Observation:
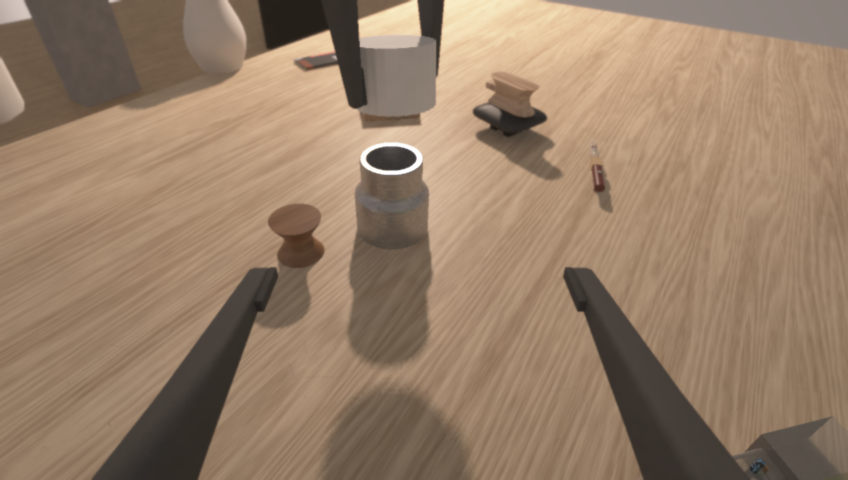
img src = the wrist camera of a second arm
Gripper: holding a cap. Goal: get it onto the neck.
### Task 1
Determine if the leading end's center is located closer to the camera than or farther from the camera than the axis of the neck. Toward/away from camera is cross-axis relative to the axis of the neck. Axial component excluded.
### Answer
Farther

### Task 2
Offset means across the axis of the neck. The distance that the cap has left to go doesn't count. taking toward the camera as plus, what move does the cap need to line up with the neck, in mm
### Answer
+3 mm

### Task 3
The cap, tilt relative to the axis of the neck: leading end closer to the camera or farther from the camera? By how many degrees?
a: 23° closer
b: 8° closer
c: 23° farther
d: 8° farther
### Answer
b

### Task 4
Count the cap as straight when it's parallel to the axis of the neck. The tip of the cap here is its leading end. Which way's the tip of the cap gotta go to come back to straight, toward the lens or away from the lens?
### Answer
Away
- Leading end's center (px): (395, 104)
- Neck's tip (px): (391, 157)
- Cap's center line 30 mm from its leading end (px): (392, 41)
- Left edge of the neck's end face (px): (360, 158)
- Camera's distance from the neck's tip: 25.8 cm
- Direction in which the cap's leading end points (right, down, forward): [0.01, 0.86, 0.51]
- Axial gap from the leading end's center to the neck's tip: 30 mm
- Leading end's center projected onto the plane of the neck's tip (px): (395, 155)
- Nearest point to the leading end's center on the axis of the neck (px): (390, 106)
